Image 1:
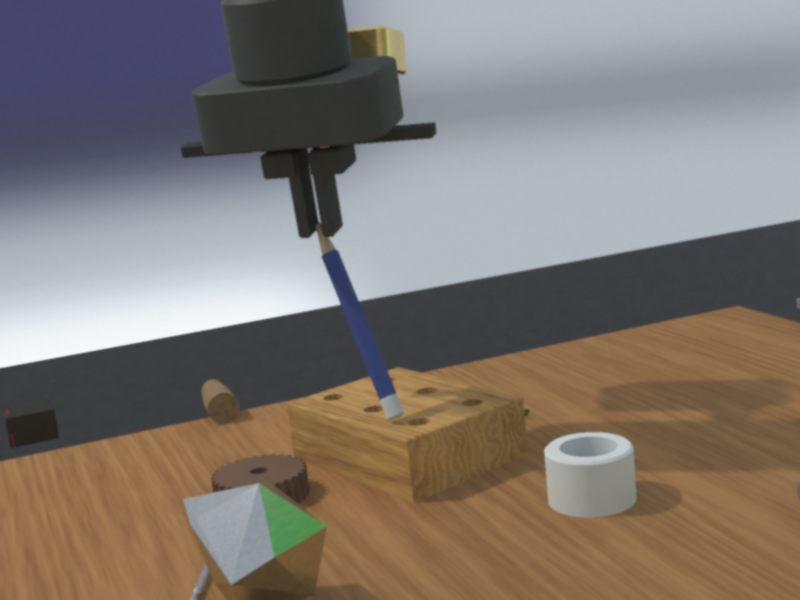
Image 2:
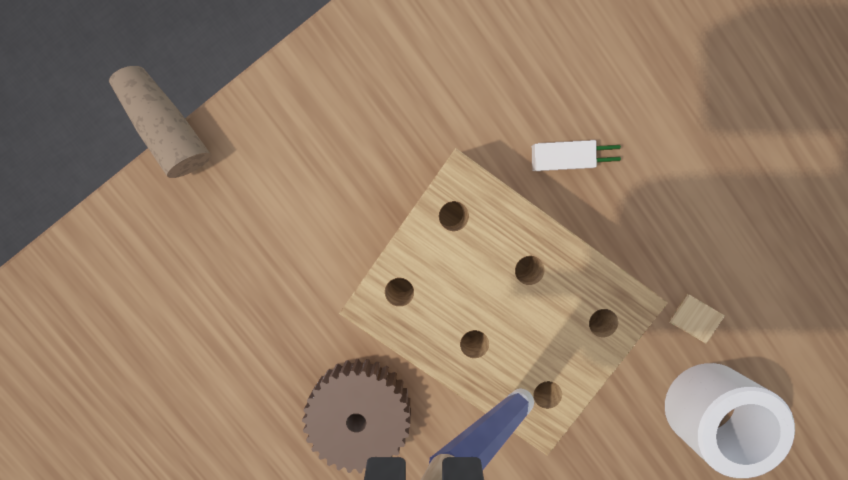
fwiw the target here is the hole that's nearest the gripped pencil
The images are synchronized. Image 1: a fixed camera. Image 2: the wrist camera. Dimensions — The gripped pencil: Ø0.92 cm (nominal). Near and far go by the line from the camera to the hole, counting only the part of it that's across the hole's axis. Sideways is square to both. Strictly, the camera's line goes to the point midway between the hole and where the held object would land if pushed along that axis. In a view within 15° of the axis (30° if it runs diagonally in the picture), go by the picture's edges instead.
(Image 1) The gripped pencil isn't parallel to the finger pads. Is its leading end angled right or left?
right

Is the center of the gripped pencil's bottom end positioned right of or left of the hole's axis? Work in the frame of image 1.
left

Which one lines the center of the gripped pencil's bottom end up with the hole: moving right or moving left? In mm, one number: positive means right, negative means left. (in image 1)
10.4

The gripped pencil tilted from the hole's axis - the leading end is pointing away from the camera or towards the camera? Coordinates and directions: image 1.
towards

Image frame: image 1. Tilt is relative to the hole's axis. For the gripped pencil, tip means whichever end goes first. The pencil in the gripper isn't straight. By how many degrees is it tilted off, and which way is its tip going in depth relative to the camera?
23°, tip toward the camera

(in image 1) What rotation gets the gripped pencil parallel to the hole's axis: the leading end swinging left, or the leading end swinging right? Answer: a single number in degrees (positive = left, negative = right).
16

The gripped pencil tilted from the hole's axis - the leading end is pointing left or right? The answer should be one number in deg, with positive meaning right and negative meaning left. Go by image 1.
16

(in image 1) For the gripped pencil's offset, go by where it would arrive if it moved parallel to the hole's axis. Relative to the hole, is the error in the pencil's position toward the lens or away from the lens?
Away from the lens

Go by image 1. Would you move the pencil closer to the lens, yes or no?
Yes

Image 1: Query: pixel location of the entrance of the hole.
[418, 421]

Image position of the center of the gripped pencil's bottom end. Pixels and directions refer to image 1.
[396, 417]

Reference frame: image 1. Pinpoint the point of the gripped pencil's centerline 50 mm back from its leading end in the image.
[358, 323]

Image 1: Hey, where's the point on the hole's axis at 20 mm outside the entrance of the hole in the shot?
[414, 382]

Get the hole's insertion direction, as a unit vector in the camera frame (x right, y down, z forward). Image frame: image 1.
[0.10, 0.97, 0.22]

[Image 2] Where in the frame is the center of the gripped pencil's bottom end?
[522, 400]

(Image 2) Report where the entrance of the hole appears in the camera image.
[547, 395]

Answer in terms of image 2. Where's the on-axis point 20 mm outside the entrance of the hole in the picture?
[564, 422]

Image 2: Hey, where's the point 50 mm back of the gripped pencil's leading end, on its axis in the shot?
[491, 430]

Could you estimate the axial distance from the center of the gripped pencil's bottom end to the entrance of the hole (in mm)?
2.7 mm

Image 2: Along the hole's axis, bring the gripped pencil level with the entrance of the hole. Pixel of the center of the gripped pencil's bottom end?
[520, 397]

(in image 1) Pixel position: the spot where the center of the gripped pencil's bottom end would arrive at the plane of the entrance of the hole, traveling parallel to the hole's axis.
[397, 422]

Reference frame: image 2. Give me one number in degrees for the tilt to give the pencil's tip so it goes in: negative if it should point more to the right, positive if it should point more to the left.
+12°

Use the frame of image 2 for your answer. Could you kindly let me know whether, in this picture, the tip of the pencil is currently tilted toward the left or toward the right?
The tip is tilted toward the right.

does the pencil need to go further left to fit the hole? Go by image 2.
no
